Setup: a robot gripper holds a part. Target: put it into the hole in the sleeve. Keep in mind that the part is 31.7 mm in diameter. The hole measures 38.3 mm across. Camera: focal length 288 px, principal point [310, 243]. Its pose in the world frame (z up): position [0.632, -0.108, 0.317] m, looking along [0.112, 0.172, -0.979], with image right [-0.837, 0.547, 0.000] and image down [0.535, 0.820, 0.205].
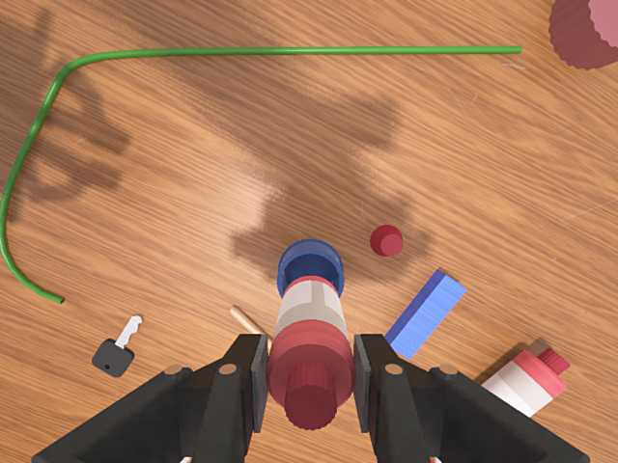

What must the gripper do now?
It's lined up and straight, so push it straight in.
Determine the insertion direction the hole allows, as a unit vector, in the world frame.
[0.00, 0.00, -1.00]
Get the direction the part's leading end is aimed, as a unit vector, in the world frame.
[0.00, 0.00, -1.00]
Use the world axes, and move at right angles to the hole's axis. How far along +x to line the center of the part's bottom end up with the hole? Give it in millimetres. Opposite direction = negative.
-1.0
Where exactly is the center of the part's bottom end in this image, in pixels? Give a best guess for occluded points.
[310, 301]
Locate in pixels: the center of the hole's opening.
[310, 282]
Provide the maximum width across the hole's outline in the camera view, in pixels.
59 px
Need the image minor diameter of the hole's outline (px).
55 px
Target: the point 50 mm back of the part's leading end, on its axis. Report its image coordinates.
[310, 351]
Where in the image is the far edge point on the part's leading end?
[310, 323]
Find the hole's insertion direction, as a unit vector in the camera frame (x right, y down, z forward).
[0.00, -0.21, 0.98]
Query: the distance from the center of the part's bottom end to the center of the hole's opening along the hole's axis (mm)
25.5 mm
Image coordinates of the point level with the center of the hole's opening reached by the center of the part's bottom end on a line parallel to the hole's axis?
[310, 285]
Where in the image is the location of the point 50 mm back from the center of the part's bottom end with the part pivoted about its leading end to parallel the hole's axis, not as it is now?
[310, 351]
